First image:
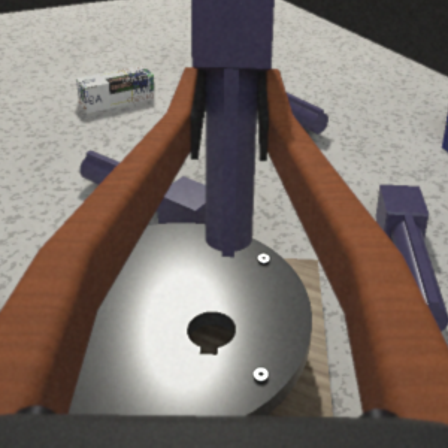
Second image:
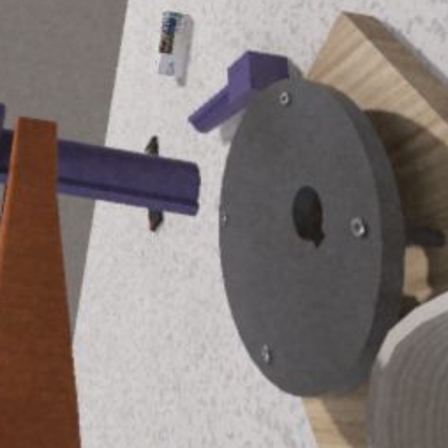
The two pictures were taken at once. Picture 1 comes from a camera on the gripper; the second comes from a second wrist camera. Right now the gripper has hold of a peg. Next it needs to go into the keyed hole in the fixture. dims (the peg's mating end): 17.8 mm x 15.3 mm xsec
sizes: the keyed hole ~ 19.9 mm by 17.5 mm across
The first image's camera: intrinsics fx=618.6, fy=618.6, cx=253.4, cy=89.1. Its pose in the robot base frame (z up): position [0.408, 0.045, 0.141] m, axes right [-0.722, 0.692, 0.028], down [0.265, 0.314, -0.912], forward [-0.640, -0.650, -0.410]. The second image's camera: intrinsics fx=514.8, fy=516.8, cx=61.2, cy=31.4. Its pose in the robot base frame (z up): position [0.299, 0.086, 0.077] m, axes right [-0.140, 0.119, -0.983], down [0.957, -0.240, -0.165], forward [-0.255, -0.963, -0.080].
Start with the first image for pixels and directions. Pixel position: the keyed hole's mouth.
(211, 329)
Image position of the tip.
(228, 237)
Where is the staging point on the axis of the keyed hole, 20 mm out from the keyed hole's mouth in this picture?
(211, 285)
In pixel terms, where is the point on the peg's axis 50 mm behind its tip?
(231, 94)
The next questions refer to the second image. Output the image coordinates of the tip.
(191, 186)
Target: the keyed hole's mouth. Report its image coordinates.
(306, 213)
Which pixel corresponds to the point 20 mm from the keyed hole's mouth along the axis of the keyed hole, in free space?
(248, 204)
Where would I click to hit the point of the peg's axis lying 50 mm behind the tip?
(34, 159)
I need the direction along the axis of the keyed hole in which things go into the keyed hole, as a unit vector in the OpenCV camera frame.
[0.98, 0.17, 0.08]
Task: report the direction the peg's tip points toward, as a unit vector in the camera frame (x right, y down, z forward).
[0.98, 0.18, 0.05]
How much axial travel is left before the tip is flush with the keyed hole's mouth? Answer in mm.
41 mm
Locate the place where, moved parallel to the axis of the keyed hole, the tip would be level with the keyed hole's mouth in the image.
(316, 205)
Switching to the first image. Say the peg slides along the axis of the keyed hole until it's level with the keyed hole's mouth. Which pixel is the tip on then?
(227, 333)
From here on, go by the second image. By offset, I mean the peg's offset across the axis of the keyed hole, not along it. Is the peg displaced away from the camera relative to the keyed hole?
No
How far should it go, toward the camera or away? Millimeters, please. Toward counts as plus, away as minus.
-5 mm
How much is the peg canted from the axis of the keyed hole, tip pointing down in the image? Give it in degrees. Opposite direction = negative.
+1
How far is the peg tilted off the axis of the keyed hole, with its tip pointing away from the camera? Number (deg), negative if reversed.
-1
